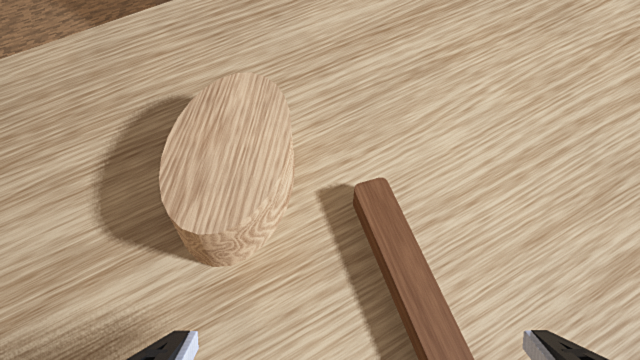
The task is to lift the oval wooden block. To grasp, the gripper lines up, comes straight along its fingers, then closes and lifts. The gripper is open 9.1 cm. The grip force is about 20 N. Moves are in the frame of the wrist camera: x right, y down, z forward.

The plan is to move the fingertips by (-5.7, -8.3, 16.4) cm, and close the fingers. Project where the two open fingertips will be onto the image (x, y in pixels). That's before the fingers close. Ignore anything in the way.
(172, 119) and (319, 118)

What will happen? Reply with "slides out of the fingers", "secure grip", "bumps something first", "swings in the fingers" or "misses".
secure grip

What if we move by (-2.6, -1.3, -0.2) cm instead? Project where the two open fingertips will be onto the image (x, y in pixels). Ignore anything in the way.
(102, 295) and (431, 294)

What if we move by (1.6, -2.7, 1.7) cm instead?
(263, 234) and (550, 234)

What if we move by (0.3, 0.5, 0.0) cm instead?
(207, 356) and (531, 355)
